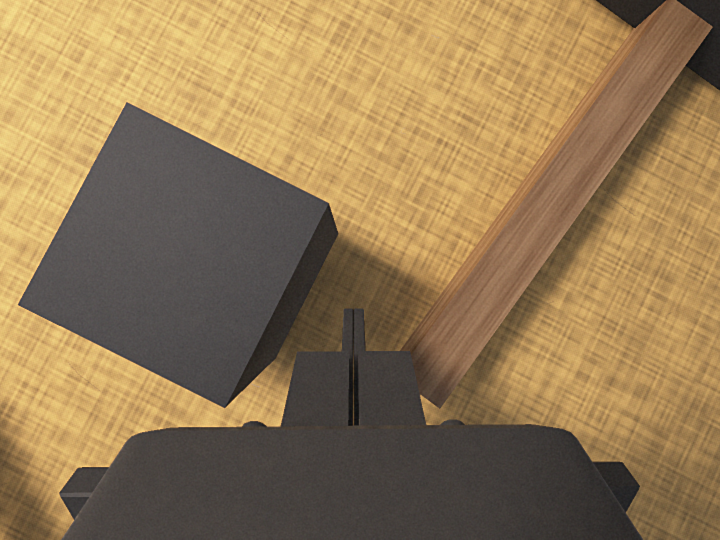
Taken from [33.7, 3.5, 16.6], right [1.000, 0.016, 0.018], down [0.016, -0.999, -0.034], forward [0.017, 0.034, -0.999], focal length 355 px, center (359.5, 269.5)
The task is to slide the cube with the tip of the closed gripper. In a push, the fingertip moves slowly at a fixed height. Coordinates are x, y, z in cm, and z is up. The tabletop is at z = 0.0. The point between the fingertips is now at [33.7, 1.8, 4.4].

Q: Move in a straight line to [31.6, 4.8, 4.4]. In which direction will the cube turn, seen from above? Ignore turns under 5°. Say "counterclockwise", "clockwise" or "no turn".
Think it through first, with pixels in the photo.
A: The push goes from [353, 332] to [292, 242].
In the photo, it goes mostly up.
The center of mass is at [218, 260]. Projected to the push's height, it's at [205, 258].
The push's line passes right of the center of mass.
Pushing up, right of the center of mass, turns it counterclockwise.
Answer: counterclockwise

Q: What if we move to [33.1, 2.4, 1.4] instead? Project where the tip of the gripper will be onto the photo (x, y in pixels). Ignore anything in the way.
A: [340, 306]

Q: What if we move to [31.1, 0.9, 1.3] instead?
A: [293, 342]
